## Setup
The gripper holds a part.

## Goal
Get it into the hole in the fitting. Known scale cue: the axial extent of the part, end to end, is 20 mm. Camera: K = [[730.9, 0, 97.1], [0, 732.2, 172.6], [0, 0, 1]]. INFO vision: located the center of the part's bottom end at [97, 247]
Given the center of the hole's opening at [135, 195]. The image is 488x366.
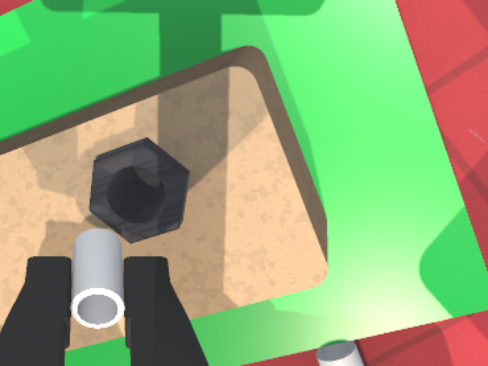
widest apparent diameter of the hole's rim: 61 px
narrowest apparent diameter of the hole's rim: 55 px
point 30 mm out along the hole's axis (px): [98, 249]
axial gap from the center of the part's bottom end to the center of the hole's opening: 5 mm
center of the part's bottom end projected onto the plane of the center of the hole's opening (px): [103, 238]
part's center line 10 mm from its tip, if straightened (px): [84, 266]

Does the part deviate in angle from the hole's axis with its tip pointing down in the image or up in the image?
up

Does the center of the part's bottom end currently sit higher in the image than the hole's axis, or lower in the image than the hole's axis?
lower

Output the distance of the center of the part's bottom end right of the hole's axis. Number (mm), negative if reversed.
-7
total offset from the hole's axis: 14 mm
